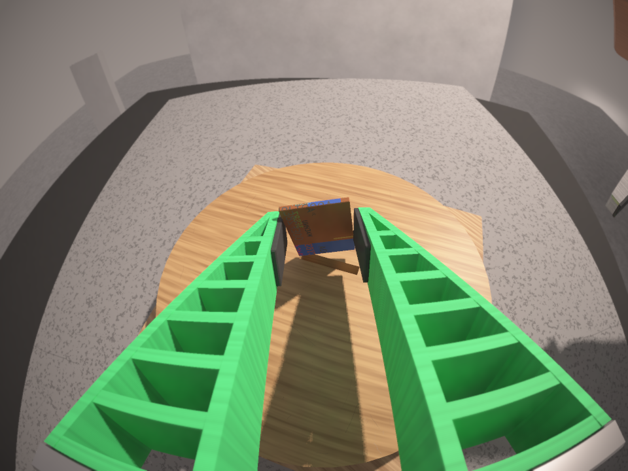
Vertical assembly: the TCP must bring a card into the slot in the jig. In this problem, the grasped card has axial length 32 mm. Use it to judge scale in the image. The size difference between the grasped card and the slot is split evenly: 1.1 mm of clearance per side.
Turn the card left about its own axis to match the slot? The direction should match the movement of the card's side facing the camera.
Yes
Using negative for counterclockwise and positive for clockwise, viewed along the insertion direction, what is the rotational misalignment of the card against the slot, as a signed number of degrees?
-21.6°
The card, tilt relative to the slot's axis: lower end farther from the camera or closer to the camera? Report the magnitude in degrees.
Farther, 5.6 deg
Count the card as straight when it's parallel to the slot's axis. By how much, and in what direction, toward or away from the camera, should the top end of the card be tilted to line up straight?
5.6° away from the camera
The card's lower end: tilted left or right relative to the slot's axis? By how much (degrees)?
Right, 7.4 deg
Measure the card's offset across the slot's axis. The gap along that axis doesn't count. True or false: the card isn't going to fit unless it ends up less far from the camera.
True
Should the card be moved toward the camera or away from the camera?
toward the camera
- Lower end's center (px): (326, 251)
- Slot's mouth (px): (328, 262)
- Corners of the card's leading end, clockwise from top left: (299, 252), (354, 245), (355, 249), (299, 256)
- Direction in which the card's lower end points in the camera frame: [0.18, 0.53, 0.83]
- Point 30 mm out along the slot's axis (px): (328, 215)
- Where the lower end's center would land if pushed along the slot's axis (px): (326, 255)
